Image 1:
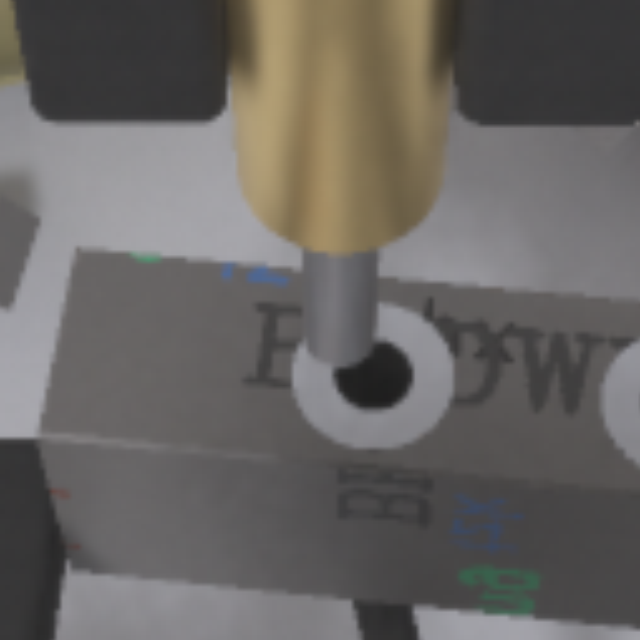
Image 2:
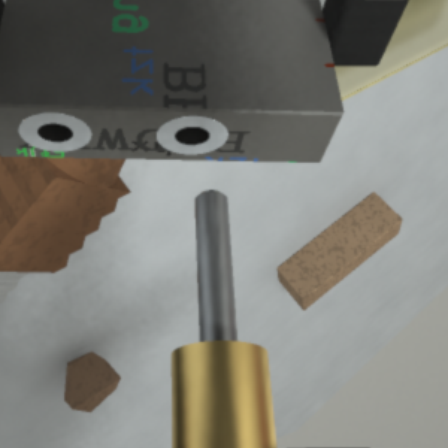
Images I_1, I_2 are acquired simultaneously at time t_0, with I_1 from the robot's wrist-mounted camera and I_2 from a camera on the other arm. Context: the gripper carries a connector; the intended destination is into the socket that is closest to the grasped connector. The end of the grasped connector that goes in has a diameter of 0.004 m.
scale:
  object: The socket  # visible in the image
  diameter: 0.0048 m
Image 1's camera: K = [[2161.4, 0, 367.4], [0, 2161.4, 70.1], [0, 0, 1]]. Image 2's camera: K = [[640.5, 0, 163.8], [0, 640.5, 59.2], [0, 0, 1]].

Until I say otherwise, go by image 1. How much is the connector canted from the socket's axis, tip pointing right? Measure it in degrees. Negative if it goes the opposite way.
0
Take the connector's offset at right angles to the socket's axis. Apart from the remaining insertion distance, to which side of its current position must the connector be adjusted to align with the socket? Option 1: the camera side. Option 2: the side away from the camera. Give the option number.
2
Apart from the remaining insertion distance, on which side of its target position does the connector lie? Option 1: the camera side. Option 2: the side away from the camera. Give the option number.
1
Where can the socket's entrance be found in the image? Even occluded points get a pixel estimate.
[373, 375]
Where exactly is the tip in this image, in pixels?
[339, 339]
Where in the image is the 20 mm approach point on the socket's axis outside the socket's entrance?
[379, 199]
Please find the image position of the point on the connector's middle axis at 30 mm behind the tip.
[342, 15]
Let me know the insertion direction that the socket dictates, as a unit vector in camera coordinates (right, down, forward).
[-0.01, 0.57, 0.82]
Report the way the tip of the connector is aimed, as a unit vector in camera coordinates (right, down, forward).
[-0.01, 0.57, 0.82]
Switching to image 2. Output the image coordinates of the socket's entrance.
[192, 135]
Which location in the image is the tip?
[210, 195]
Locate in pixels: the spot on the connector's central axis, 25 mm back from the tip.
[223, 431]
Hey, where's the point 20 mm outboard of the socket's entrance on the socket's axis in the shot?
[197, 284]
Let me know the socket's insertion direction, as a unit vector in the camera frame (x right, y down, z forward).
[0.00, -0.78, 0.63]
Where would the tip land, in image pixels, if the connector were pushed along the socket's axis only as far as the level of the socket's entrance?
[207, 122]
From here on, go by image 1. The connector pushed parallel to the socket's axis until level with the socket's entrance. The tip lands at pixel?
[339, 422]
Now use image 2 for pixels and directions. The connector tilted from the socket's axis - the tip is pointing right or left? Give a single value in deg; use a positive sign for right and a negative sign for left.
0
